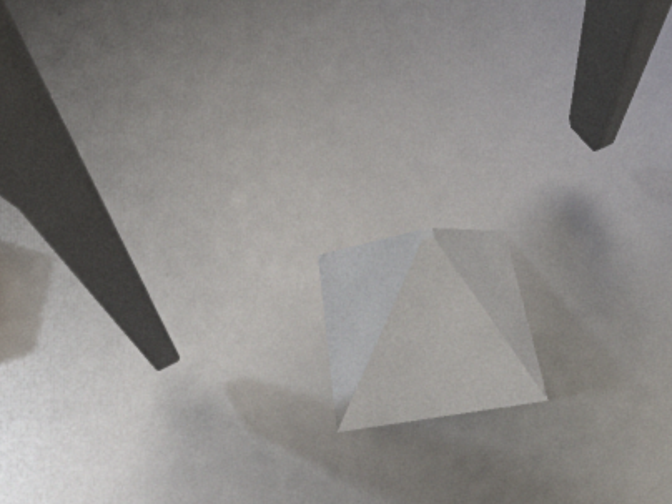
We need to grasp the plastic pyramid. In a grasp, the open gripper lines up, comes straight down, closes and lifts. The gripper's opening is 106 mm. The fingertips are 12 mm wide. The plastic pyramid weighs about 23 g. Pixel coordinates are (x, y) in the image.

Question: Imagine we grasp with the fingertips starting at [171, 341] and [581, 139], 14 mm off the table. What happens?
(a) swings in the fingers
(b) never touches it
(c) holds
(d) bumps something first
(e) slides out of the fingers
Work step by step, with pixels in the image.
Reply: Way in: clear.
The fingers overlap it by 9 mm from their tips.
They meet a corner or a slope.
That's too steep for friction to hold.
Answer: e
